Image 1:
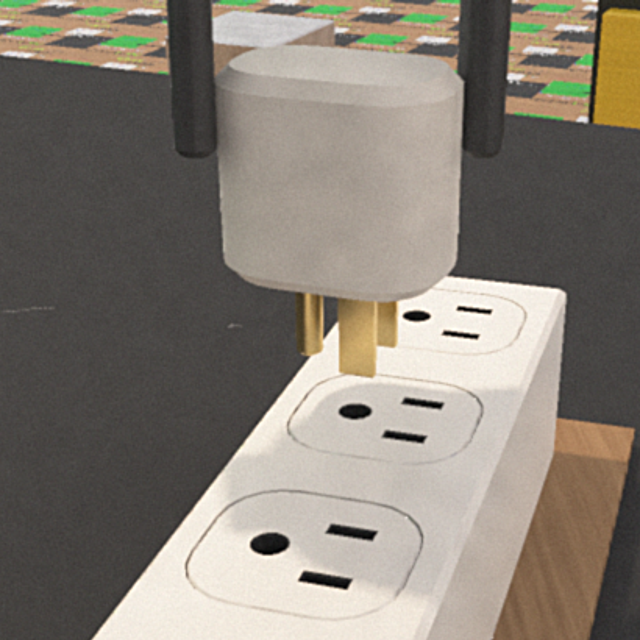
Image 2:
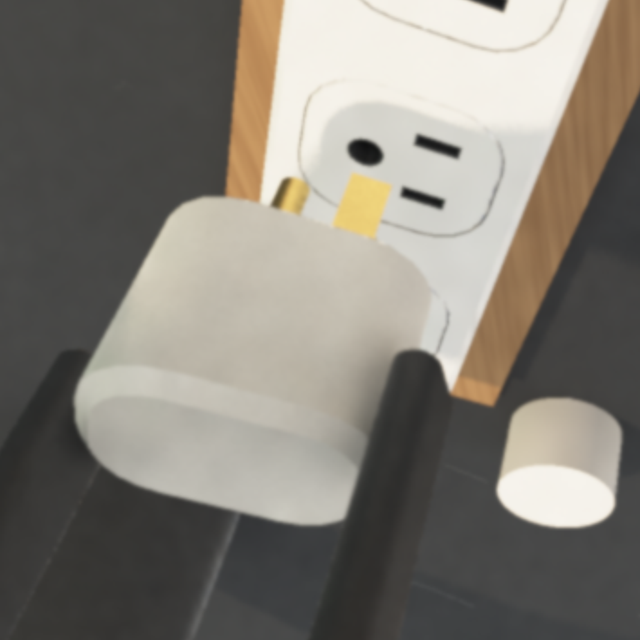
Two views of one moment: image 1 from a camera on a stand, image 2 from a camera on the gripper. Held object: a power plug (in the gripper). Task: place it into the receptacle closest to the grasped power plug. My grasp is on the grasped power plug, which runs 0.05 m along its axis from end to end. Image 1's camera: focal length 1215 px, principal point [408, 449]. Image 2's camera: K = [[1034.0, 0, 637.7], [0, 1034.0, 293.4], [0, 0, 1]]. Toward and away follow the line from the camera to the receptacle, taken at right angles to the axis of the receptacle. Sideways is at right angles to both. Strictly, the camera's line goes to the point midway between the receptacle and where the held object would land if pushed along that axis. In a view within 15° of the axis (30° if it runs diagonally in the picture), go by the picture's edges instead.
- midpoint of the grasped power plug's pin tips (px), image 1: [341, 355]
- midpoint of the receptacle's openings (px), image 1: [386, 415]
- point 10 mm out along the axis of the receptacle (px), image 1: [386, 366]
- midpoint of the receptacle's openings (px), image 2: [400, 163]
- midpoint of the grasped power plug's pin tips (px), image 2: [332, 197]
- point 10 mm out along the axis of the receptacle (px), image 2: [385, 204]
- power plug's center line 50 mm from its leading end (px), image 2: [227, 463]
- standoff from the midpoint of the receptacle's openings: 11 mm
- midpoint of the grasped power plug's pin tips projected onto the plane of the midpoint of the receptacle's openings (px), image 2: [351, 151]
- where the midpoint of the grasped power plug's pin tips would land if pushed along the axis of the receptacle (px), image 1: [342, 411]

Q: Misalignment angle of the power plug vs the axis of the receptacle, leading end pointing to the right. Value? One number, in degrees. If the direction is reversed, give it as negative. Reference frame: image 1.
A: -0.8

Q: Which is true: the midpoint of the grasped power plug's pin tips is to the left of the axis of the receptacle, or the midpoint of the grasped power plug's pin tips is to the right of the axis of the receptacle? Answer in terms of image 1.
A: left

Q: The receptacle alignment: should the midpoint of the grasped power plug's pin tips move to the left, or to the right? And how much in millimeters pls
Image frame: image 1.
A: right, 8 mm

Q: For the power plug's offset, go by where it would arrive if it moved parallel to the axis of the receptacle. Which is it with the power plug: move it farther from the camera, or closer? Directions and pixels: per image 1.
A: Move it closer to the camera, 2 mm.

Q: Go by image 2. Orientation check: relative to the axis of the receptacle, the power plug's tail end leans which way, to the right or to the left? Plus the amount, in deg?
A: right, 0.3°

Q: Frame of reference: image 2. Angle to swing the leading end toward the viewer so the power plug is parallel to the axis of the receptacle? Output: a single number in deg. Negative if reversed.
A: +1.1
